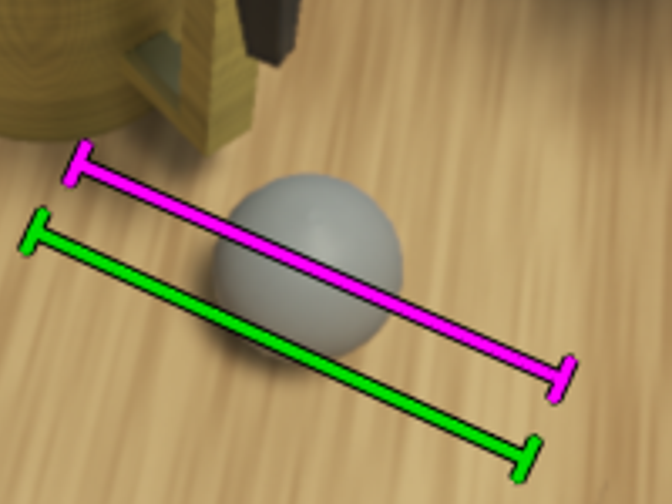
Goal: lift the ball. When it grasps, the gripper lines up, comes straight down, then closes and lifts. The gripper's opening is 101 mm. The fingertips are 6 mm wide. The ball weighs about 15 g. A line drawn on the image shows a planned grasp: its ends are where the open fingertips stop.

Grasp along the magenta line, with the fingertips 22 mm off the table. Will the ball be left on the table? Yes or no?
No
